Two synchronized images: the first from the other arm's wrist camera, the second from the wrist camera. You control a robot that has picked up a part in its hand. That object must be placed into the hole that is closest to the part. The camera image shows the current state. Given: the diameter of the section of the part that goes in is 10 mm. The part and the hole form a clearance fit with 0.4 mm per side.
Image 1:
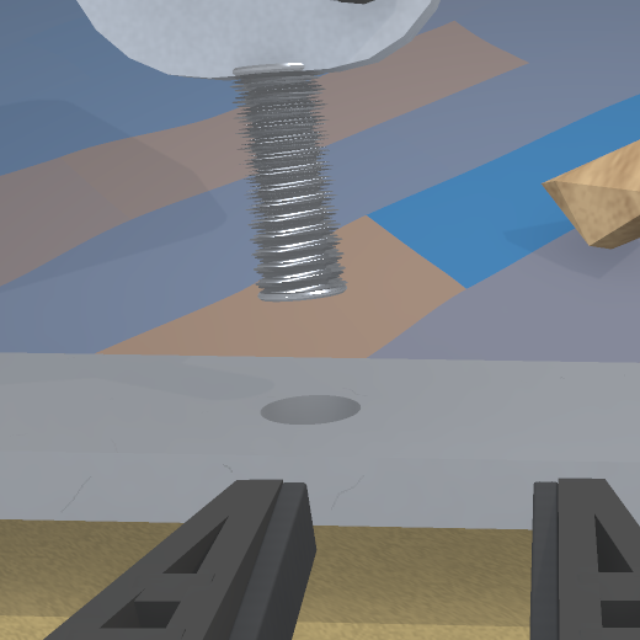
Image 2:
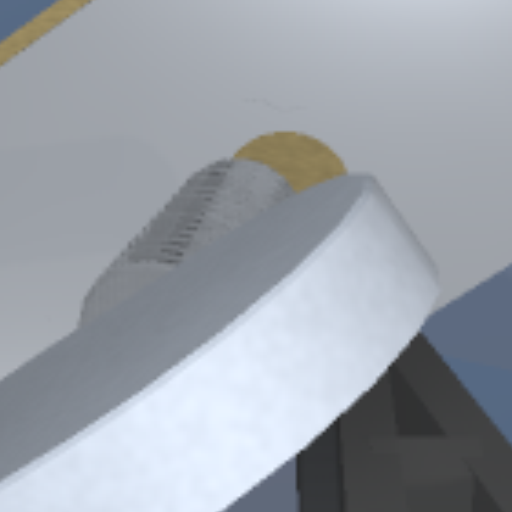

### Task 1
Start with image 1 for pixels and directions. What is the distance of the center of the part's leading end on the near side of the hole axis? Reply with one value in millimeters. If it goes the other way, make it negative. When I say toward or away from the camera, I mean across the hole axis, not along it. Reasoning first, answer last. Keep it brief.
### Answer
Image 1: leading end at (303, 295), hole at (310, 409)
Image 2: leading end at (241, 219), hole at (286, 195)
Let g be the gap along the axis, d the offset away from image 1's camera, and s the offset to the right in image 1
s ≈ -0.2 mm
In image 1 it looks 12.5 mm out along the axis: 0.95 g + 0.3 d = 12.5
In image 2 it looks -2.7 mm across the axis (right is positive): -0.91 d + 0.42 s = -2.7
Solving: g = 12.3 mm, d = 2.9 mm
Answer: -2.9
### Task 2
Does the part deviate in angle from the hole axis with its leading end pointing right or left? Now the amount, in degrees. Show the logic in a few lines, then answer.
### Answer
Leading end at (303, 295)
20 mm back along its center line: (280, 107)
If it were straight, that would be at (293, 107)
The difference has a component of 13.4 px left
At about 9.75 px/mm, that's 13.4 / 9.75 = 1.4 mm
Its rear end leans asin(1.4 / 20) = 4° that way, so its leading end points right
Answer: right, 4°
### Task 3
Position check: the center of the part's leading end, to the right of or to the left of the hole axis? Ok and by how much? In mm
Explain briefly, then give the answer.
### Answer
Leading end at (303, 295), hole at (310, 409)
Gap along the axis ≈ 12.2 mm
Pushed straight in, it lands at (308, 401)
Its miss has a component of 2.3 px left
Scale that way ≈ 9.18 px/mm
Offset = 2.3 / 9.18 = 0.3 mm
Answer: left, 0.3 mm
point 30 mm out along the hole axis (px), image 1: (297, 130)
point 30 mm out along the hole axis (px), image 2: (246, 329)
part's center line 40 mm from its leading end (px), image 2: (70, 457)
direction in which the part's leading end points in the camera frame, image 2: [0.20, -0.25, 0.95]
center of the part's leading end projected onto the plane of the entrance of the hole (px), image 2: (257, 175)
